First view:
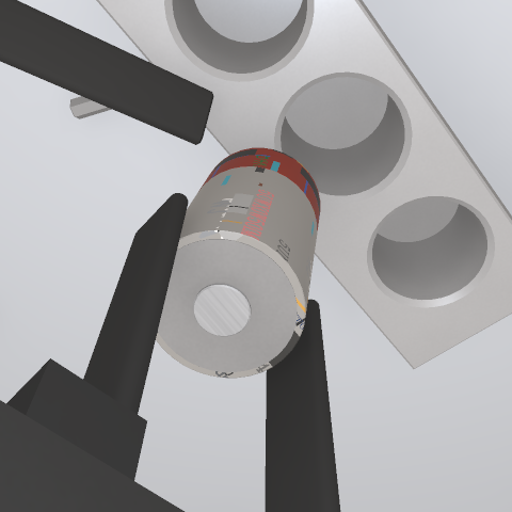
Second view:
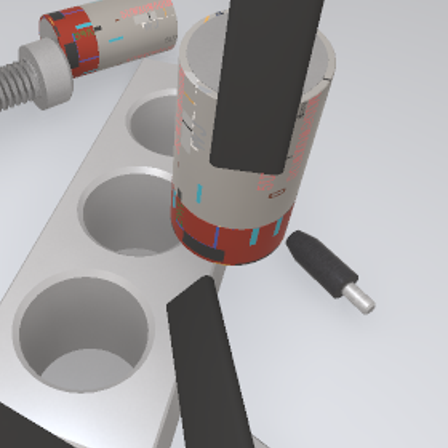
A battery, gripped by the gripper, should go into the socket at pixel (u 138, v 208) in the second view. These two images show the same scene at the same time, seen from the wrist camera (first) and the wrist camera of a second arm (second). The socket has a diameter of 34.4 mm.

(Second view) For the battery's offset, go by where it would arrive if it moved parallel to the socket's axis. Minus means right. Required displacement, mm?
26.6 mm
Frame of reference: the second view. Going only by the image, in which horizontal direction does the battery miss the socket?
Rightward
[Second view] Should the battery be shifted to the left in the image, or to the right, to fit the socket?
It should be shifted to the left.
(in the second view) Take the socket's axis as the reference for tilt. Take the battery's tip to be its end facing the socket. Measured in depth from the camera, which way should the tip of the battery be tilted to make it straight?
Toward the camera
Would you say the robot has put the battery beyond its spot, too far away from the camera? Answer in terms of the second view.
No
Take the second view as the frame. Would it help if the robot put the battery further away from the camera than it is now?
Yes
